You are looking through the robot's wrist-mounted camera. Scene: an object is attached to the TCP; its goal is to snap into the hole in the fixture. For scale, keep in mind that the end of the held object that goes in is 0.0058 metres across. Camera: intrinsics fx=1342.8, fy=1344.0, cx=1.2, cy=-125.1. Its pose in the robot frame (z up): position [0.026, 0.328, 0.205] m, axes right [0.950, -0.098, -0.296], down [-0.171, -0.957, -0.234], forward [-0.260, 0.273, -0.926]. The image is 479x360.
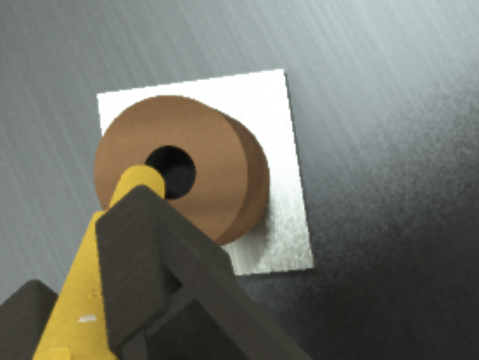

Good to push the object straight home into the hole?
No. Tilt the object's back end 3.1 degrees to the left and 21.3 degrees toward the top of the picture, pivoting on its leading end. Shift the object 3.2 mm to the right and 1.7 mm toward the top of the picture. Then push it straight in.

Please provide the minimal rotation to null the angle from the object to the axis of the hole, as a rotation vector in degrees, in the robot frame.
[-22, -1, 0]

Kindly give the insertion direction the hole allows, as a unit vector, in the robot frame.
[0.00, 0.00, -1.00]

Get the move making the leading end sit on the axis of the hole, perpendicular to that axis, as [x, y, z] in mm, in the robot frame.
[3.3, 1.4, 0.0]

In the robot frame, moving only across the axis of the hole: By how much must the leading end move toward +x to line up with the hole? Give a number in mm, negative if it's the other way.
3.3
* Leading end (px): (142, 186)
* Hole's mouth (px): (169, 172)
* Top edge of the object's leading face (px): (140, 164)
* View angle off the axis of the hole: 10.4 degrees
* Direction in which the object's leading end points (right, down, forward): [0.22, -0.13, 0.97]

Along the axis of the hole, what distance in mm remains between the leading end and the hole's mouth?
Unclear from nearly end-on: roughly 0 to 6 mm. A side view would help.
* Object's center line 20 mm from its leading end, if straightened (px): (105, 183)
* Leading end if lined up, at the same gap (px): (167, 172)
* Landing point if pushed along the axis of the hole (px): (144, 187)
